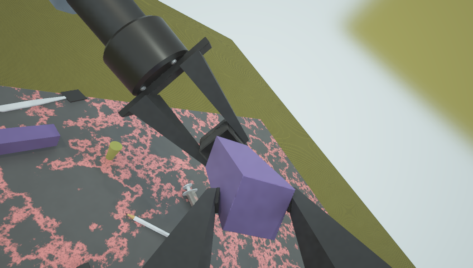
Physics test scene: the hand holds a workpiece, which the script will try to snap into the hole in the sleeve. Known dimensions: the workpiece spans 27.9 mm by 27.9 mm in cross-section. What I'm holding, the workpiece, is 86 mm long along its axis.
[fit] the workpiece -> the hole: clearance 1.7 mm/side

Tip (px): [226, 156]
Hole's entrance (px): [224, 153]
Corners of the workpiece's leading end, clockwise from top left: [216, 135], [247, 145], [236, 175], [205, 167]
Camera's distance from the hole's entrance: 20.4 cm
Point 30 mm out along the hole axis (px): [226, 166]
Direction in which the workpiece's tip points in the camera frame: [-0.22, -0.20, 0.95]
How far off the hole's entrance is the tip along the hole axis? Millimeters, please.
Hard to tell from this far: about 11 to 33 mm. A closer look would settle it.
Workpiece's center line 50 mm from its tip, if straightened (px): [230, 184]
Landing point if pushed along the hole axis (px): [225, 150]
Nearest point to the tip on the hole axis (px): [225, 159]
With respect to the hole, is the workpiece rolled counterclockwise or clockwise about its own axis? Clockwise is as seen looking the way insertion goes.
Counterclockwise
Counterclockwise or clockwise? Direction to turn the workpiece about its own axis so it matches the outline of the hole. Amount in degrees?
Clockwise, 30°
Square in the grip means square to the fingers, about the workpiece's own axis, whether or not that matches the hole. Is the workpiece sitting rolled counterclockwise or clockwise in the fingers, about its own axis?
Clockwise
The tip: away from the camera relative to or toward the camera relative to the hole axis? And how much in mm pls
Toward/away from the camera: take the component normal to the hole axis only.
Toward, 2.3 mm
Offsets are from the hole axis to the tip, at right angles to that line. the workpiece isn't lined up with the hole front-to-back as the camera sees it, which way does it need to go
back, away from the camera
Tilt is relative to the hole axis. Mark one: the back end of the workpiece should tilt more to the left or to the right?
left
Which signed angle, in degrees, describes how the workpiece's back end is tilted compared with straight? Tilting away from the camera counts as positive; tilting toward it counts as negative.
-3°
